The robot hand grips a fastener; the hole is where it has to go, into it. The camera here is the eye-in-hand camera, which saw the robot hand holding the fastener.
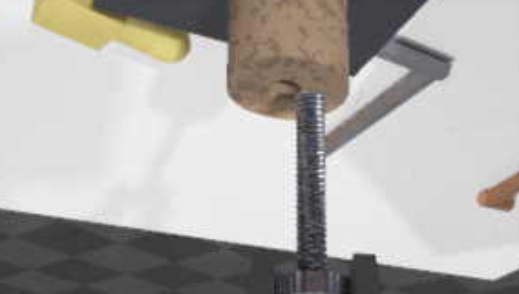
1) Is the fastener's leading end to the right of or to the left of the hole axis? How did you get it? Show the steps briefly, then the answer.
Tip at (310,97), hole at (284,89)
Gap along the axis ≈ 5.9 mm
Pushed straight in, it lands at (310,67)
Its miss has a component of 25.9 px to the right
Scale that way ≈ 5.64 px/mm
Offset = 25.9 / 5.64 = 4.6 mm
Final answer: Right

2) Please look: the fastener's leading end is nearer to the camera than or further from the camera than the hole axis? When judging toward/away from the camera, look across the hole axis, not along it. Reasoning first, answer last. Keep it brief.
Tip at (310,97), hole at (284,89)
Gap along the axis ≈ 5.9 mm
Pushed straight in, it lands at (310,67)
Its miss has a component of 22.0 px nearer to the camera
Scale that way ≈ 3.17 px/mm
Offset = 22.0 / 3.17 = 6.9 mm
Final answer: Nearer
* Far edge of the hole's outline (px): (284,97)
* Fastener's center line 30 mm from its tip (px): (311,264)
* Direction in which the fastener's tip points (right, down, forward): [0.01, -0.93, 0.37]
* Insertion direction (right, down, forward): [0.01, -0.93, 0.37]
